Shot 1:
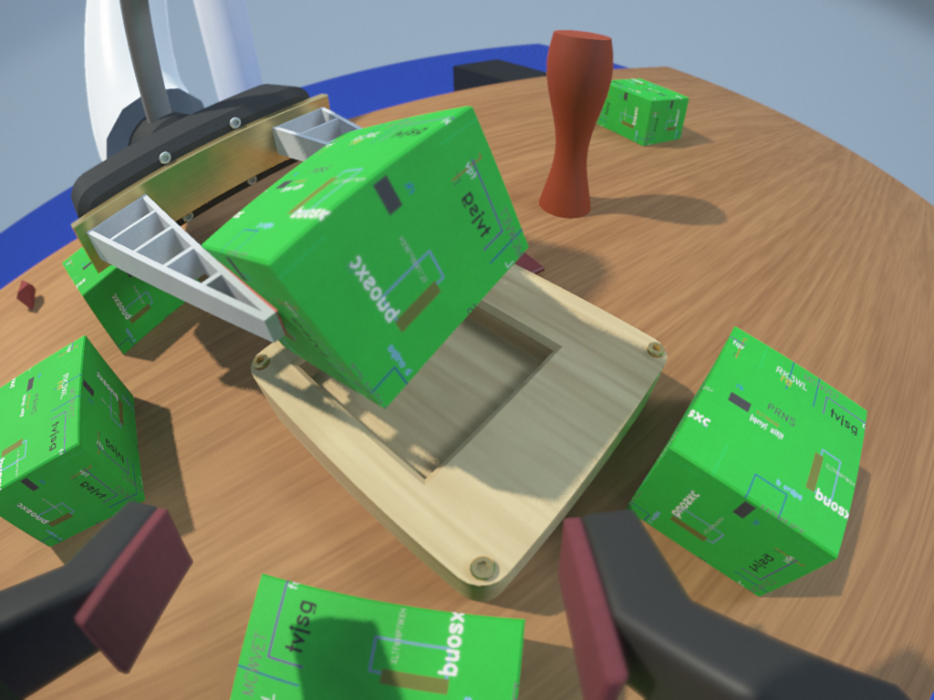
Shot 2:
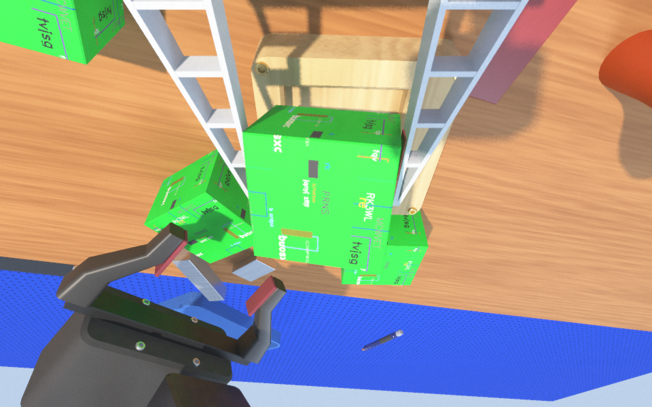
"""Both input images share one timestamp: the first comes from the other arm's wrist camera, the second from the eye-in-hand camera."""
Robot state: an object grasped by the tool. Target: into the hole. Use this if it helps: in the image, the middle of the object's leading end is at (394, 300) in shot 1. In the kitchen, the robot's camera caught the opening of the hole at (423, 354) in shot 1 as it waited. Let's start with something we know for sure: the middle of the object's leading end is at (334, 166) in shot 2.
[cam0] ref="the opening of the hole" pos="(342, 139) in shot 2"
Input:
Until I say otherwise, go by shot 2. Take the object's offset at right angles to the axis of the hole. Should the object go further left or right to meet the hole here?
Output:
right
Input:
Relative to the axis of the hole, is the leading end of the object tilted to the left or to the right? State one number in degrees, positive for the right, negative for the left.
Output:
9
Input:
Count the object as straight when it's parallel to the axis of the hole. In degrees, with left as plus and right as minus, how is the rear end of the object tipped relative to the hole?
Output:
+9°
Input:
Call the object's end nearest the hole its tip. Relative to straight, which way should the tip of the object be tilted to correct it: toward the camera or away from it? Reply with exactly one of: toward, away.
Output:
toward
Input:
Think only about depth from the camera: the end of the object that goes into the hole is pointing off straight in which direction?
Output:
Away from the camera
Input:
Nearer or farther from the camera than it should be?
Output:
nearer
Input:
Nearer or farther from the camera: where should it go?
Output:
farther
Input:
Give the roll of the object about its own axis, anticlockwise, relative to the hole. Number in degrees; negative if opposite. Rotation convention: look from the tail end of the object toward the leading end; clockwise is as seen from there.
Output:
2
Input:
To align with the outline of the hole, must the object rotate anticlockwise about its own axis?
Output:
no
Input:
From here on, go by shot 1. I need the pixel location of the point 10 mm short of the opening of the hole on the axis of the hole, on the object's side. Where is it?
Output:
(420, 334)
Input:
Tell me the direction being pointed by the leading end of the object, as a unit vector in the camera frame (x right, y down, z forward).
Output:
[0.37, 0.66, 0.65]
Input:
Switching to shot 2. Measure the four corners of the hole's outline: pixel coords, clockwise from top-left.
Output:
(283, 87), (408, 91), (387, 180), (289, 178)
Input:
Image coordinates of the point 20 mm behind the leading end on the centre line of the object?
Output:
(327, 184)
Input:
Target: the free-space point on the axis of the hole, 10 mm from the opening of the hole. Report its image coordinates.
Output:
(342, 151)
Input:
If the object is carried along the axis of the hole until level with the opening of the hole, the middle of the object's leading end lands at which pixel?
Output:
(333, 134)
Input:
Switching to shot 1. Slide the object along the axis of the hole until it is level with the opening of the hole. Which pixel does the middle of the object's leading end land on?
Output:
(404, 358)
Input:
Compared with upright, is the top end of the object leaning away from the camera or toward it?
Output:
away
